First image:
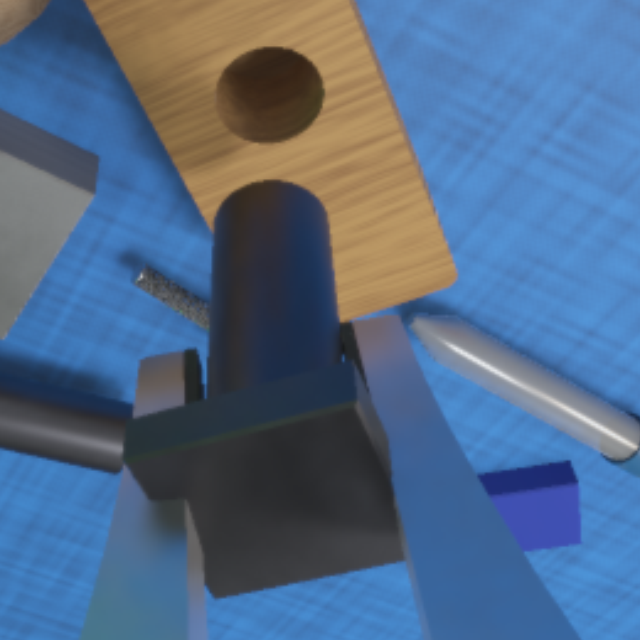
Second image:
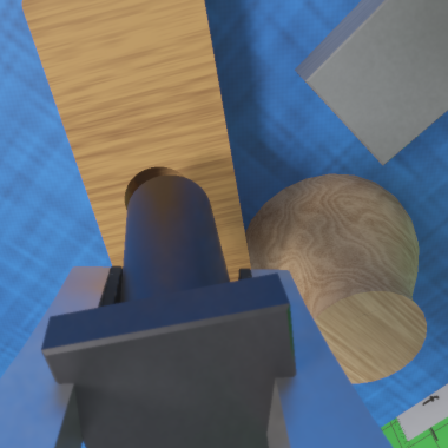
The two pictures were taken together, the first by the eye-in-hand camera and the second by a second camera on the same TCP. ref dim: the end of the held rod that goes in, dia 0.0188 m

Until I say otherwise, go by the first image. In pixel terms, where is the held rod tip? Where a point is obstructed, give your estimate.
(270,221)
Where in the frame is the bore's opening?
(269,96)
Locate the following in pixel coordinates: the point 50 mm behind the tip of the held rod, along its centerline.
(277,450)
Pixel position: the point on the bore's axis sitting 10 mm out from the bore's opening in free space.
(273,124)
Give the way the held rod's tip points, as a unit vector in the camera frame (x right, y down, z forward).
[0.07, -0.60, 0.80]
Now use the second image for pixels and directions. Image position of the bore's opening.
(159,200)
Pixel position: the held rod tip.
(169,211)
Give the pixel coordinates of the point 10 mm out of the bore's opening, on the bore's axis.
(158,216)
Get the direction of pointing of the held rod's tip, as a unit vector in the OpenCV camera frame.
[-0.05, -0.55, 0.83]
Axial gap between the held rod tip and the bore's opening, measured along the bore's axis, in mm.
26 mm
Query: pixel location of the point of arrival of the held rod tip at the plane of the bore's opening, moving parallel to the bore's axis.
(170,170)
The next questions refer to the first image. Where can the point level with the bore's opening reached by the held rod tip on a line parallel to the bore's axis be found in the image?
(261,141)
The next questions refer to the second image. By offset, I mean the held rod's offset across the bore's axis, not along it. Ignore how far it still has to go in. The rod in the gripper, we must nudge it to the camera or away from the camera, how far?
Away from the camera, 9 mm.
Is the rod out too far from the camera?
No
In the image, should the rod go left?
Yes
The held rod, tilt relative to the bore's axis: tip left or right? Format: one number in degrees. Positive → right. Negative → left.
-3
